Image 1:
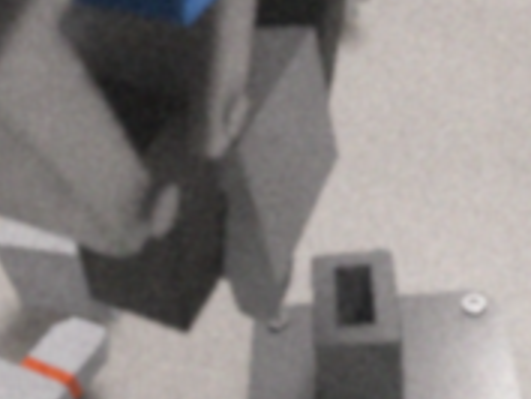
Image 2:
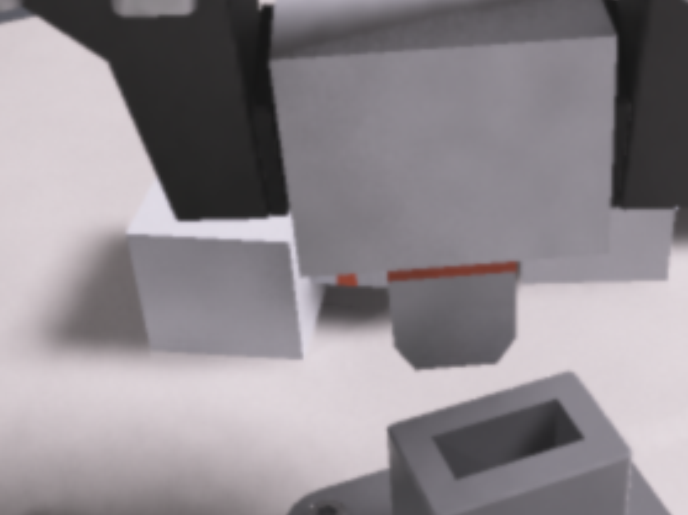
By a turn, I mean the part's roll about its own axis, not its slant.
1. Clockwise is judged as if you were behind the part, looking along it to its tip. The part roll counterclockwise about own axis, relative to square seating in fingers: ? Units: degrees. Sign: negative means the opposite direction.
3.2
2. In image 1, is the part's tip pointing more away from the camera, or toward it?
Away
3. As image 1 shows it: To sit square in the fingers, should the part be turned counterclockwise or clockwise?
Clockwise
